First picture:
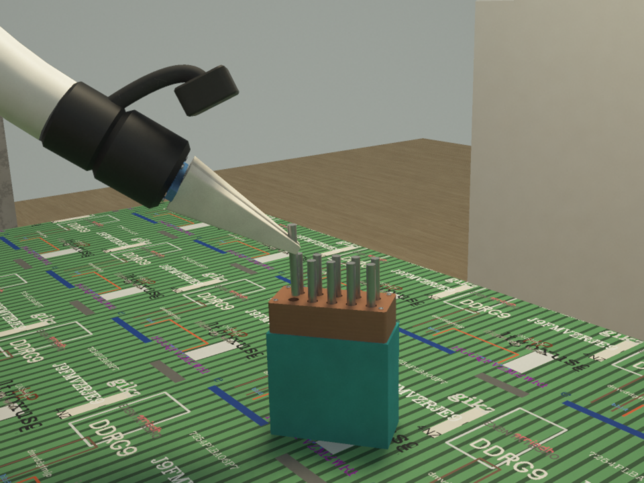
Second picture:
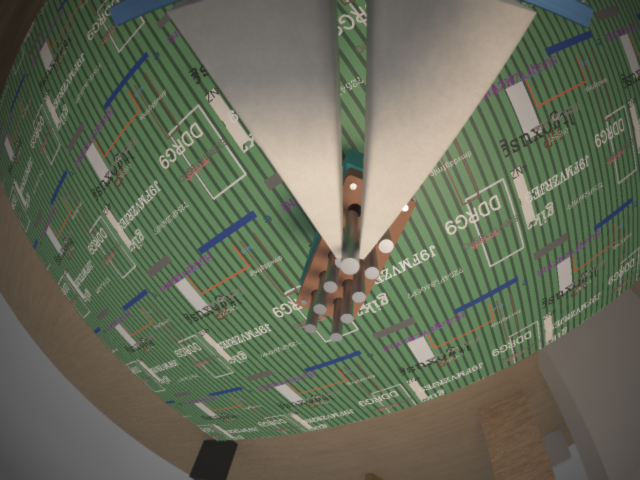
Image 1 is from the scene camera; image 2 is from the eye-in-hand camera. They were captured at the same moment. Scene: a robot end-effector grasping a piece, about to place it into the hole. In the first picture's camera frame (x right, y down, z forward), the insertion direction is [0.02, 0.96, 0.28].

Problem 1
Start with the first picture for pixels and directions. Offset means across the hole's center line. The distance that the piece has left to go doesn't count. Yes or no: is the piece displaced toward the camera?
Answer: Yes
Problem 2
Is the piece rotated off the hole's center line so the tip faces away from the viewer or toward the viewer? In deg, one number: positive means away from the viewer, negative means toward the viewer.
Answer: 0
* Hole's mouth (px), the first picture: x=293, y=299
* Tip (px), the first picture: x=295, y=294
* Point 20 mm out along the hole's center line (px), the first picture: x=292, y=276
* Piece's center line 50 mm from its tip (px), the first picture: x=292, y=237
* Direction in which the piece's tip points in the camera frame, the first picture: [0.04, 0.96, 0.28]
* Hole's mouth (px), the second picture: x=354, y=210
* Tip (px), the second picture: x=351, y=216
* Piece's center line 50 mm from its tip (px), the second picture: x=350, y=254
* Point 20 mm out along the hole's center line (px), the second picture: x=355, y=222
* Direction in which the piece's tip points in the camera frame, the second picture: [0.11, -0.40, 0.91]
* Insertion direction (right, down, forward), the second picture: [0.11, -0.41, 0.90]
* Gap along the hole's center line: 5 mm
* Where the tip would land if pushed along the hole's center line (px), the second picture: x=351, y=213
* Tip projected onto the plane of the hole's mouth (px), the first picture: x=296, y=300
